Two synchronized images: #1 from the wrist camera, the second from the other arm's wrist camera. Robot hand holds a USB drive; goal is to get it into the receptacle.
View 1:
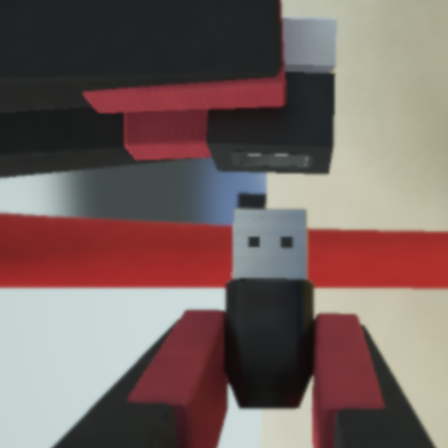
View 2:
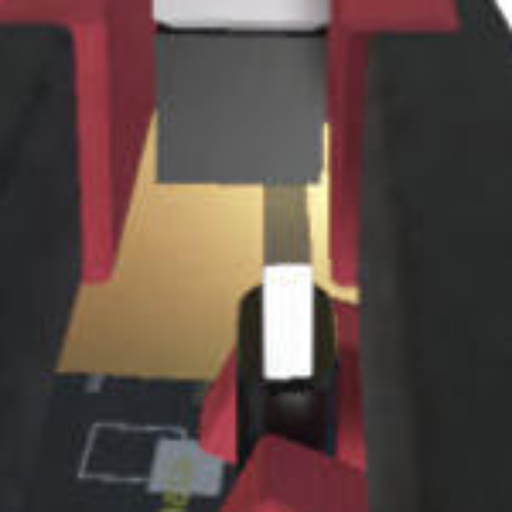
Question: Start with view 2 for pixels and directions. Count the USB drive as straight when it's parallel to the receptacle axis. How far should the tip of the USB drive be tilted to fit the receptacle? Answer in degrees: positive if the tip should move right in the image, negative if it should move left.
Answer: +2°

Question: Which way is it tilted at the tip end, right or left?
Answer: left

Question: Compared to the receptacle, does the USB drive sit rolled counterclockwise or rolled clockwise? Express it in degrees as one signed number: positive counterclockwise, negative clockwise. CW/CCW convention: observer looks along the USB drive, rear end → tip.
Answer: -3

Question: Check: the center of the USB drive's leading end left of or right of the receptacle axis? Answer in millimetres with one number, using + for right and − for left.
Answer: +3.8
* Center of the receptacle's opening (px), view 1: (271, 160)
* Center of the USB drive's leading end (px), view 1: (270, 212)
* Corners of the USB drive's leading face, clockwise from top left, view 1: (233, 207), (307, 208), (305, 216), (235, 215)
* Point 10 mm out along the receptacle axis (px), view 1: (269, 215)
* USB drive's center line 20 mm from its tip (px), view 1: (269, 331)
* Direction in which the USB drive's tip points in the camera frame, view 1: [0.00, -0.99, 0.16]
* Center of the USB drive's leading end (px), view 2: (286, 220)
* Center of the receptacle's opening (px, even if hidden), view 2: (246, 118)
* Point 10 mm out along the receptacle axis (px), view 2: (245, 216)
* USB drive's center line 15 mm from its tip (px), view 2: (286, 355)
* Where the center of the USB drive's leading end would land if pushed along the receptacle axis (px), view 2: (289, 117)
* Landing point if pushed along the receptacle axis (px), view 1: (272, 151)
